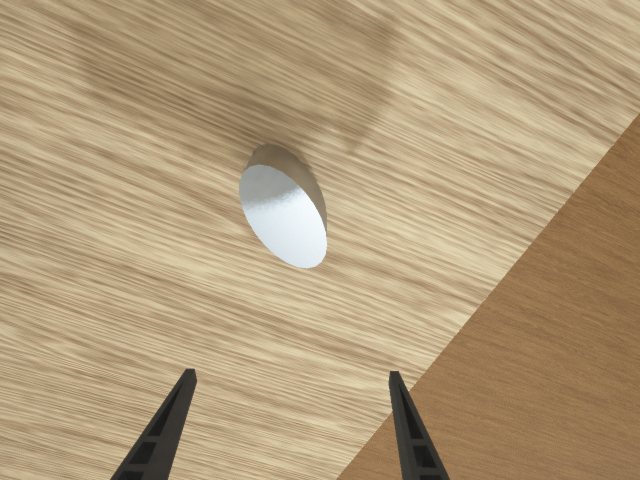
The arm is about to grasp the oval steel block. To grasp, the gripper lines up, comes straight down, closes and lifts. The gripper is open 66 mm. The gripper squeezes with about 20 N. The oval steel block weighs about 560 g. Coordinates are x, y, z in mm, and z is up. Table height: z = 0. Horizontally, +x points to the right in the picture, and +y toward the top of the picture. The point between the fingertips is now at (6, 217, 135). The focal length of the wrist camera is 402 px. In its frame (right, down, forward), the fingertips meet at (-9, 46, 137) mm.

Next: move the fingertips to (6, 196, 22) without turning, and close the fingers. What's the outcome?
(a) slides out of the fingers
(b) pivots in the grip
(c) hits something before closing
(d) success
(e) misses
a

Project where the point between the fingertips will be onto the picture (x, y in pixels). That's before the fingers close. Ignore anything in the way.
(305, 253)

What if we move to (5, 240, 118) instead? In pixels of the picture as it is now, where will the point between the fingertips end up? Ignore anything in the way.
(290, 289)

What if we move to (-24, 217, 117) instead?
(217, 337)

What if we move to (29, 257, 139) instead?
(367, 287)

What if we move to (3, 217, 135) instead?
(282, 375)

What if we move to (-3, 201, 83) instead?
(282, 312)

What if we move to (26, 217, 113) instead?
(347, 330)

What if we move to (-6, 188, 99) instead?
(272, 356)

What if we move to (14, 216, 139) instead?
(315, 387)
